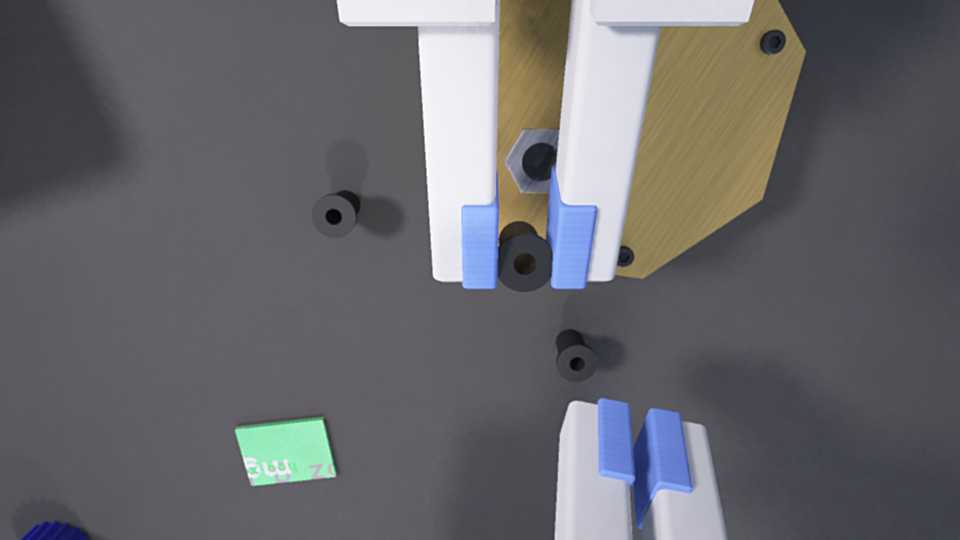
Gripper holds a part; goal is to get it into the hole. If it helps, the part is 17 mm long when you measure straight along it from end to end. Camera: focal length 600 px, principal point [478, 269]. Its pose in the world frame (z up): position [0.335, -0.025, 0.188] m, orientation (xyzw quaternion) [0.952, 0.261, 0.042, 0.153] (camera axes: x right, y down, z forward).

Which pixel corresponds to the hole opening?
[541, 162]

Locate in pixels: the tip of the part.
[518, 240]

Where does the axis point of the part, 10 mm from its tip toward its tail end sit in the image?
[522, 254]

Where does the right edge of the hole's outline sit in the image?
[560, 162]

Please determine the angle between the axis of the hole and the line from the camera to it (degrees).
10.0

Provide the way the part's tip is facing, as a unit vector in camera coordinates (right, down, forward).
[-0.02, -0.35, 0.94]

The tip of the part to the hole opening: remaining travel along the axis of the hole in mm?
Can't tell exactly from nearly end-on: roughly 8 to 25 mm. A look from the side would help.

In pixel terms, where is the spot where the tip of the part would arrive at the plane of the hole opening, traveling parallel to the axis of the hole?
[514, 223]

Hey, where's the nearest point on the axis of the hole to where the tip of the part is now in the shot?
[548, 172]

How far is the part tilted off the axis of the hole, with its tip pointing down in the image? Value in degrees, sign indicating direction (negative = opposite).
-2.4

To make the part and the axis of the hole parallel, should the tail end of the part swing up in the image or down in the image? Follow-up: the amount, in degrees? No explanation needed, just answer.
2.4 degrees up

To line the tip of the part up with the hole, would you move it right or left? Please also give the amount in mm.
6.4 mm right

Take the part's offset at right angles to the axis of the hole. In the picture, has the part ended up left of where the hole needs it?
Yes

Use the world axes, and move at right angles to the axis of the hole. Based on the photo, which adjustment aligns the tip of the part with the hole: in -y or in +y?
+y

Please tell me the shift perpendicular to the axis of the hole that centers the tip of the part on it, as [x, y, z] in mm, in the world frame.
[-2.7, 17.2, 0.0]

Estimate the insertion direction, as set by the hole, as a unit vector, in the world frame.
[0.00, 0.00, -1.00]

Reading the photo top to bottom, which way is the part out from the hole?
Toward the bottom

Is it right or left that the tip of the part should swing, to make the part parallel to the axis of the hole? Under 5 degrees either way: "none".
none

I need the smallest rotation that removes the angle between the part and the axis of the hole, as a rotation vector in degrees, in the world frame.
[-1, -2, 0]

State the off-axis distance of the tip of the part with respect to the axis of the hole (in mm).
17.4
